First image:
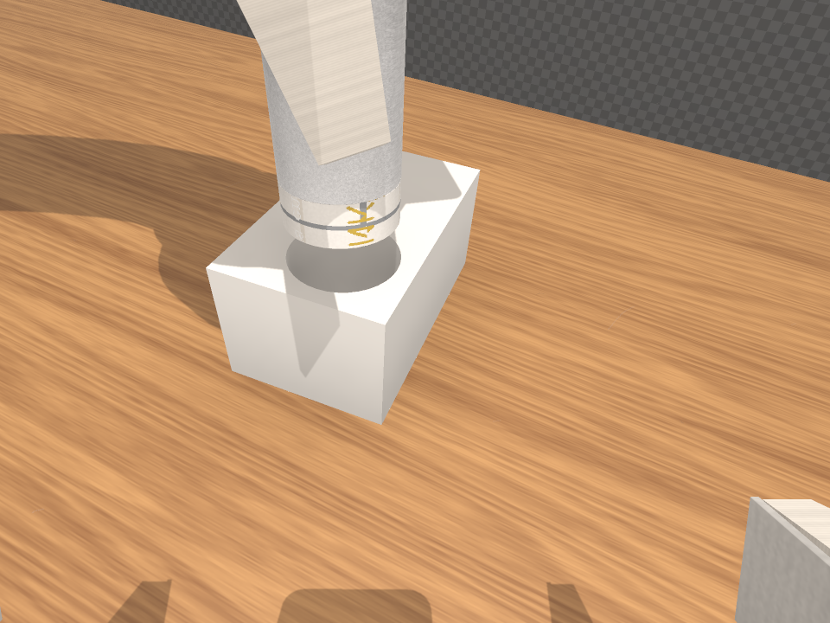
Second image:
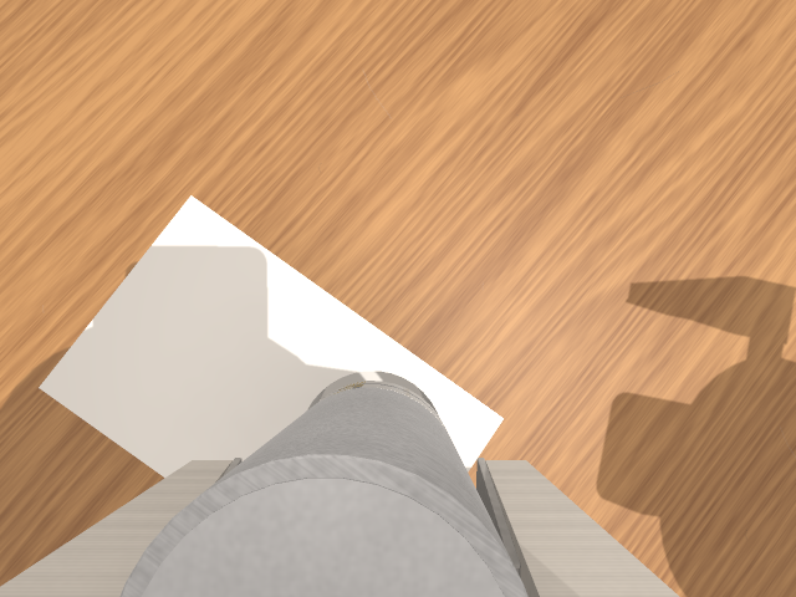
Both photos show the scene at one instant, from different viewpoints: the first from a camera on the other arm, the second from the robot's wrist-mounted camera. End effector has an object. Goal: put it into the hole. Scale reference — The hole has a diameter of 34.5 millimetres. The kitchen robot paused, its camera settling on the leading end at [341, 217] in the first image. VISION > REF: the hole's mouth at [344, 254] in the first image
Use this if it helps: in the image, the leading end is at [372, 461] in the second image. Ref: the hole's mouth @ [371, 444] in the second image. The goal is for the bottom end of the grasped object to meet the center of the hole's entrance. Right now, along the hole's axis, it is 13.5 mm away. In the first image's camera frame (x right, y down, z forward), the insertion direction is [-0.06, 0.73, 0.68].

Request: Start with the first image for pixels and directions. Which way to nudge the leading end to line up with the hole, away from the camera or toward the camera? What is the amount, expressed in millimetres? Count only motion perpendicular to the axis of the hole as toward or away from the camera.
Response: away, 0.3 mm
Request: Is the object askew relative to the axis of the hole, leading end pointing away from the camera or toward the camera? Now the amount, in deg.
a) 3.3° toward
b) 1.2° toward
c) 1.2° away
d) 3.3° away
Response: a
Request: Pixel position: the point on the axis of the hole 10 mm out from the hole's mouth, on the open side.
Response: [343, 227]
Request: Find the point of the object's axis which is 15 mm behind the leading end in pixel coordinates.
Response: [339, 168]
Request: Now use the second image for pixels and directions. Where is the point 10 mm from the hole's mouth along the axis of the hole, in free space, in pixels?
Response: [371, 455]
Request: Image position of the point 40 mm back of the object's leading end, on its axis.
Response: [352, 552]
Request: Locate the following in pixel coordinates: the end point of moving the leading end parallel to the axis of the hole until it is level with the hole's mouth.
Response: [372, 446]
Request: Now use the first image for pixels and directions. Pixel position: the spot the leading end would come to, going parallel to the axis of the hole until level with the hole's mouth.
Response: [343, 255]
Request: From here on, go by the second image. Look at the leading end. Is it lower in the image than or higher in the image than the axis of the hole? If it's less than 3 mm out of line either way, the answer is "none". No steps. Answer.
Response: none
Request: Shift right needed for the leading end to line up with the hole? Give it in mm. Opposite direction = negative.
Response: -0.2
